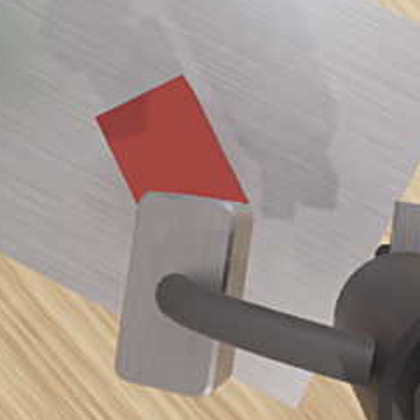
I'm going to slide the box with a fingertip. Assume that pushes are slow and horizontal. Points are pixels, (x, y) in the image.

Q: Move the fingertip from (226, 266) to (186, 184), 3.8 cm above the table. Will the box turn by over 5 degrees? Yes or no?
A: No

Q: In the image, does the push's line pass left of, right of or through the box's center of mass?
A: Through it

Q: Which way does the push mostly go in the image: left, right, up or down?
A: up
